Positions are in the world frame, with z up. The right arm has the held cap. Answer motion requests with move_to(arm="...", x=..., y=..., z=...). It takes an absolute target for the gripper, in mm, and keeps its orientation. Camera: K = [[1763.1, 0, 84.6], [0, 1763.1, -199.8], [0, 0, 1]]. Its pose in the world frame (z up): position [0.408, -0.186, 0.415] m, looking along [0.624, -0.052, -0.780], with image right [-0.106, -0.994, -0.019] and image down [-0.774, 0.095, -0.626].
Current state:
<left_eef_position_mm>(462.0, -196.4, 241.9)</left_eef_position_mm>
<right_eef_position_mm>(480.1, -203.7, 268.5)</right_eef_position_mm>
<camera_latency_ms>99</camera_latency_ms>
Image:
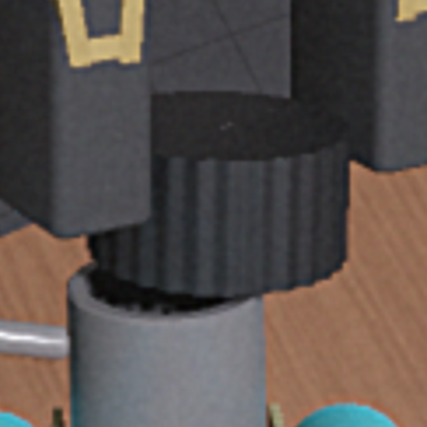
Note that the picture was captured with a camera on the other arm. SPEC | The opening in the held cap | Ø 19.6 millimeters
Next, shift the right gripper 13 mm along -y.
move_to(arm="right", x=480.1, y=-216.7, z=268.5)
